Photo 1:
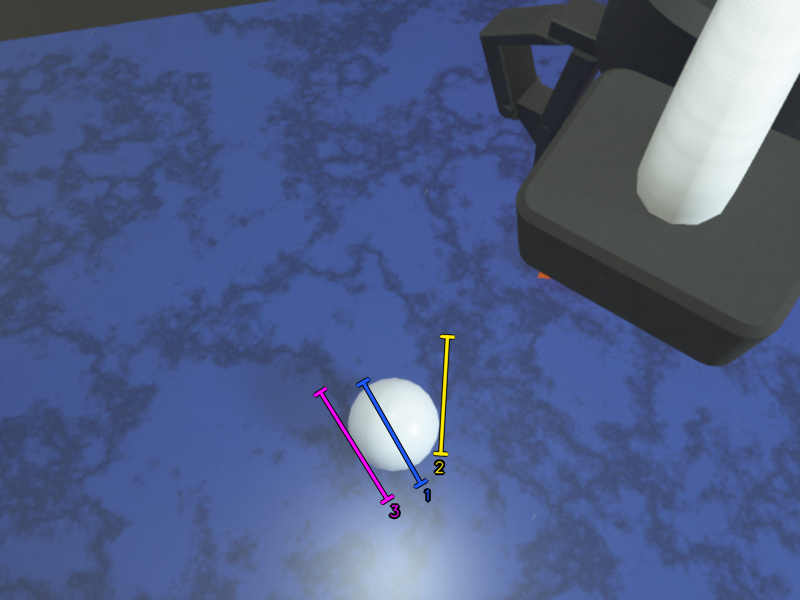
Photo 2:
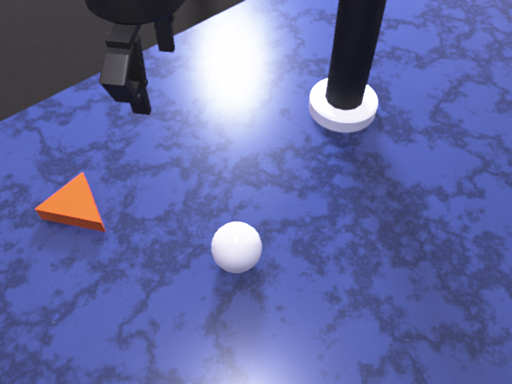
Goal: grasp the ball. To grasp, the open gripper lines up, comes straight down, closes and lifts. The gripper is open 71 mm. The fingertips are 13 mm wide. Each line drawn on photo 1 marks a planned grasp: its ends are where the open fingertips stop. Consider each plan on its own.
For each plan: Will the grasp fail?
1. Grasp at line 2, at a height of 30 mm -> Yes.
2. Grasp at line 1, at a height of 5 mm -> No.
